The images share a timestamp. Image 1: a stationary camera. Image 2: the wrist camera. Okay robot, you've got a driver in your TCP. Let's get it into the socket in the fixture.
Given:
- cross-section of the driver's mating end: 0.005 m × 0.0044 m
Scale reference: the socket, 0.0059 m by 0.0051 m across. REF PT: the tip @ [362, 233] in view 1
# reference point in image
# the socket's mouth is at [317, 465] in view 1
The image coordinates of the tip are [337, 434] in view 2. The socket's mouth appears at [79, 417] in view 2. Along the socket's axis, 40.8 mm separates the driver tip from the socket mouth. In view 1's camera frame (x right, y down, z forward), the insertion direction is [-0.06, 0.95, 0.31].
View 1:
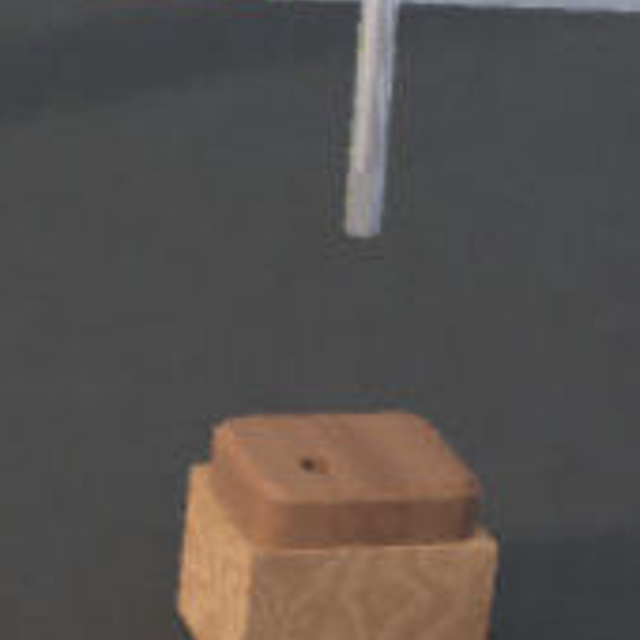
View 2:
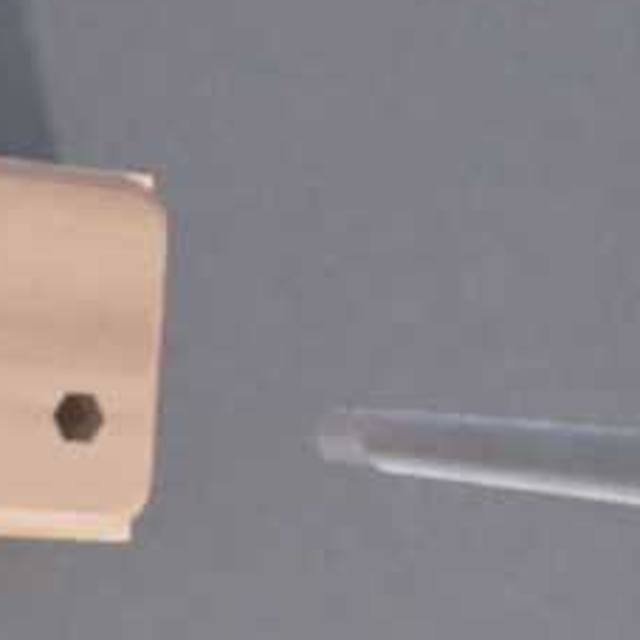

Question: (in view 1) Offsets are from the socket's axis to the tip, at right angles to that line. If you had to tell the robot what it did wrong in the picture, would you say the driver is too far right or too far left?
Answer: I'd say it's too far right.
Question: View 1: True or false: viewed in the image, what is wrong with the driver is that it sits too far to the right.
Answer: True
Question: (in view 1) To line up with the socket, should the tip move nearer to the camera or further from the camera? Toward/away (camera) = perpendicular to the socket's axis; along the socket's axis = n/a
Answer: Further
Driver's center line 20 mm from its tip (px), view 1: [372, 100]
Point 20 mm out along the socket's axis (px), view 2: [156, 420]
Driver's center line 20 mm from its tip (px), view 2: [449, 446]
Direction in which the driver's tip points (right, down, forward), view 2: [-0.44, -0.07, 0.90]
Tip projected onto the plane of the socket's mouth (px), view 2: [153, 426]
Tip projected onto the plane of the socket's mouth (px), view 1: [332, 489]
